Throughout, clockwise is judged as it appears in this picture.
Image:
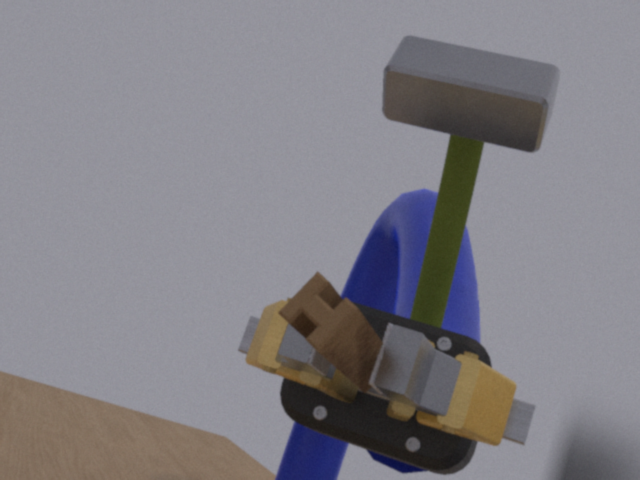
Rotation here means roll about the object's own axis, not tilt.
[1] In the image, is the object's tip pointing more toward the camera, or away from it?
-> Toward
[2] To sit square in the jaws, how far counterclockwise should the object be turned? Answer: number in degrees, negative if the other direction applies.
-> 25
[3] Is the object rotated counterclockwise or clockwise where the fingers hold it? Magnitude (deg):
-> Clockwise, 25°
